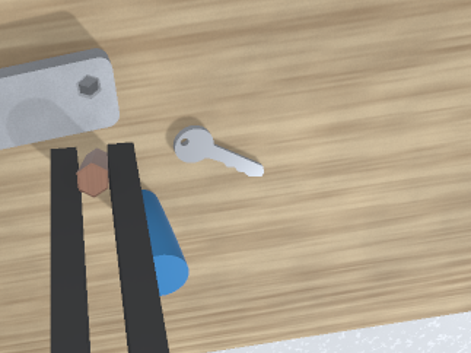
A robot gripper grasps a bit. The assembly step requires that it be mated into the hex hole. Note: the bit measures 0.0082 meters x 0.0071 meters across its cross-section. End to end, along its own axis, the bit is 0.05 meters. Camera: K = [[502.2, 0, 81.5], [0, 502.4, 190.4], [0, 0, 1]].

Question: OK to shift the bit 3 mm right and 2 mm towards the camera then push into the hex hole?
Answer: No. Tilt the bit's tail end 2° right and 27° away from the camera, pivoting on its tip. Twist it 6° counterclockwise, as seen from its tail end. Then make that move, and slide it straight in.
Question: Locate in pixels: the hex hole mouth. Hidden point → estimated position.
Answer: (88, 86)
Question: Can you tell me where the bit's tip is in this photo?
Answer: (97, 160)
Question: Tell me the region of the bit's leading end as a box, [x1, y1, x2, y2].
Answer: [88, 149, 107, 170]
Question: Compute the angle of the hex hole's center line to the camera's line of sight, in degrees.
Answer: 24
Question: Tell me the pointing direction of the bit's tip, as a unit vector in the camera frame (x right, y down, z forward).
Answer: [0.05, -0.15, 0.99]
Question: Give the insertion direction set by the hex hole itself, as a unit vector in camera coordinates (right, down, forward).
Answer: [-0.09, -0.57, 0.82]
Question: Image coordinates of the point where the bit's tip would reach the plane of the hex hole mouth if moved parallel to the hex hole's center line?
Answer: (82, 94)
